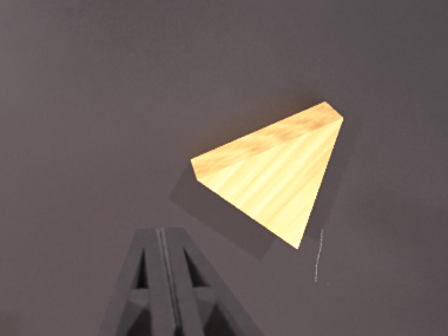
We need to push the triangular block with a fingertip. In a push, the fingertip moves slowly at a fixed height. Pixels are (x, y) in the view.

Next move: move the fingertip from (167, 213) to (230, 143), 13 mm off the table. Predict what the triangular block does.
It slides, and turns clockwise by about 40° (seen from above).
